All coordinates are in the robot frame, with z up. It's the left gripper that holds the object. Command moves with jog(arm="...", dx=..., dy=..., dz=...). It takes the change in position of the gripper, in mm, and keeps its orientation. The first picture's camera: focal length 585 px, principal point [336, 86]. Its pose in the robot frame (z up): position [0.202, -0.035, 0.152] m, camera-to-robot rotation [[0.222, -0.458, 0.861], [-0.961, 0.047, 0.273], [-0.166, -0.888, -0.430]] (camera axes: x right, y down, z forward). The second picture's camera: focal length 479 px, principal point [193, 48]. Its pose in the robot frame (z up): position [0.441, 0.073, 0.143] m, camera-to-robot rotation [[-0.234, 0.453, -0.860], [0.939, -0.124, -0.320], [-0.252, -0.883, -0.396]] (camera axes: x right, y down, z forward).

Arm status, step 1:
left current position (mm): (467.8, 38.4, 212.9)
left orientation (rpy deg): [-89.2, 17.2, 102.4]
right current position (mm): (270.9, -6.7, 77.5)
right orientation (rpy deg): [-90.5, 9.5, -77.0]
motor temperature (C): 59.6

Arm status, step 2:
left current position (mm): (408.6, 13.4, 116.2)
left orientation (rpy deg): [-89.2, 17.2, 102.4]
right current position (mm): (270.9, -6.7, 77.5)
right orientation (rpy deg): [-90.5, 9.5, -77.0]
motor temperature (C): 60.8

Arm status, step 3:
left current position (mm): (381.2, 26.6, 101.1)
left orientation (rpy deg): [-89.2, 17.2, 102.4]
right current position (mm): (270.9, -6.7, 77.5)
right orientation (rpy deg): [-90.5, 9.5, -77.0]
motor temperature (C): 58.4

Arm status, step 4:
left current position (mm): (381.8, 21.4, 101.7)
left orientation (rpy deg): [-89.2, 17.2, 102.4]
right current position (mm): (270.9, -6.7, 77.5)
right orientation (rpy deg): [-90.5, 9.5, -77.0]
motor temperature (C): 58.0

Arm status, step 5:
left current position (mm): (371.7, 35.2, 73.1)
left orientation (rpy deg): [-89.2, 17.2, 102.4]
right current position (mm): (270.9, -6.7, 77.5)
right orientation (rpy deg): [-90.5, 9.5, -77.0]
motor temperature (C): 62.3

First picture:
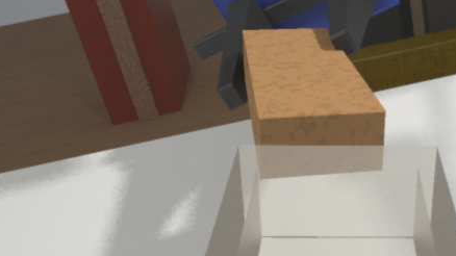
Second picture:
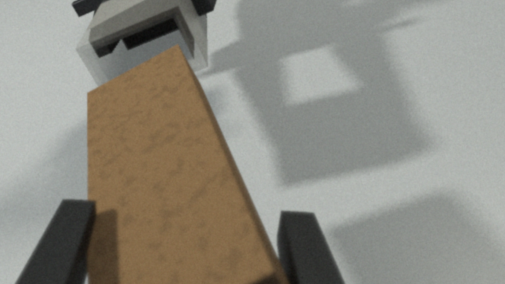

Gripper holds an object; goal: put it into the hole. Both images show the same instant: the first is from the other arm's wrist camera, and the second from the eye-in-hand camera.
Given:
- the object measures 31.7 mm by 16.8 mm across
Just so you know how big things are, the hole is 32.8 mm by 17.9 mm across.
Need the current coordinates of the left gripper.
(371.7, 35.2, 73.1)
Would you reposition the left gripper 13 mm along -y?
jog(arm="left", dx=0.0, dy=-13.0, dz=0.0)
